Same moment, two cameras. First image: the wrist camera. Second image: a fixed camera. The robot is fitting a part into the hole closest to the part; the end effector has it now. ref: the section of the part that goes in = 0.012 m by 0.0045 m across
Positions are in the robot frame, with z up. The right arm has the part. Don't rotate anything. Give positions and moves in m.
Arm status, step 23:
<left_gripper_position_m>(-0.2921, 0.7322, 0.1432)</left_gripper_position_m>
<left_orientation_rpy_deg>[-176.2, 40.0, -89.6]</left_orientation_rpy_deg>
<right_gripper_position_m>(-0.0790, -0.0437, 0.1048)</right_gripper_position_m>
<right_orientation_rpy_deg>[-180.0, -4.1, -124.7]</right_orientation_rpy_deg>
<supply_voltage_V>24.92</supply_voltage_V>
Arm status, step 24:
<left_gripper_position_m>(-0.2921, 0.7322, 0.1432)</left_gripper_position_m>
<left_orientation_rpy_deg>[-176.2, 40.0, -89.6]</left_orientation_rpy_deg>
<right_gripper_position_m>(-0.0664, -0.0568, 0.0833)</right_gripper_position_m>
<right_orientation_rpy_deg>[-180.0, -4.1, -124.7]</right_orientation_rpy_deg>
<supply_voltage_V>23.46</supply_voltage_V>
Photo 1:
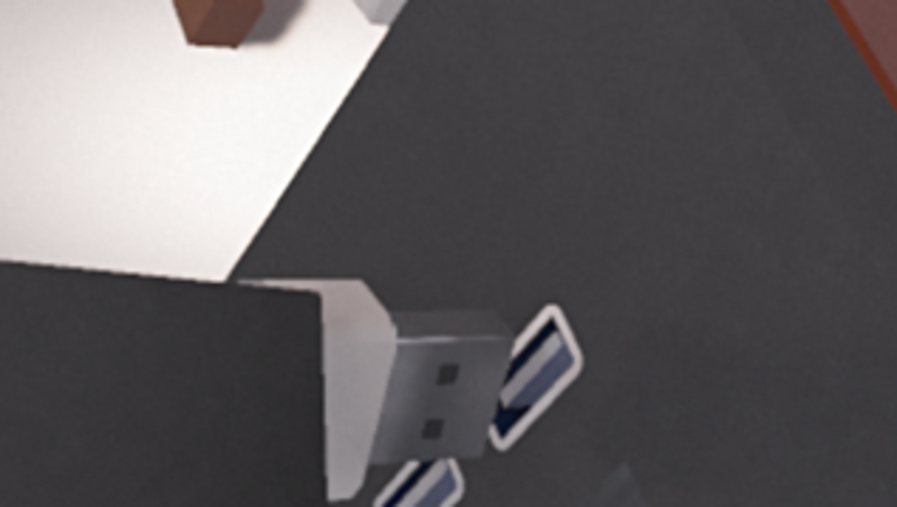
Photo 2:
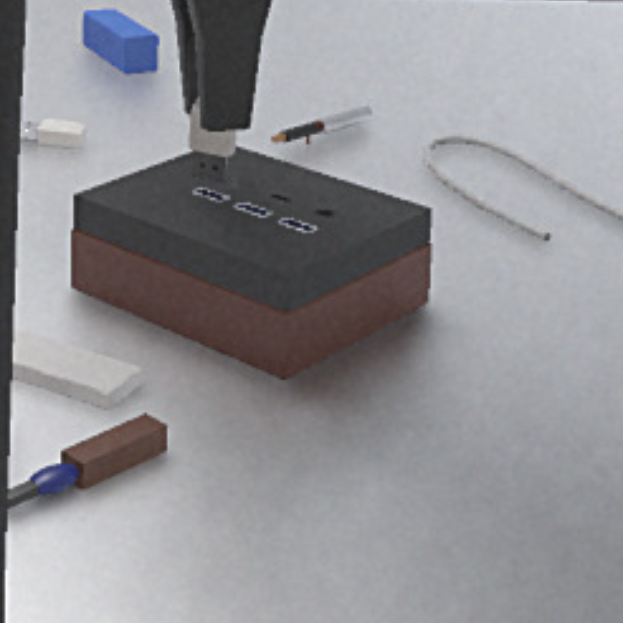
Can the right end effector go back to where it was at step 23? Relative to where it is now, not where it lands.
(-0.0126, 0.0131, 0.0215)

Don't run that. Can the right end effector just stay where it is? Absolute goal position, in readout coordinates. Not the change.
(-0.0664, -0.0568, 0.0833)
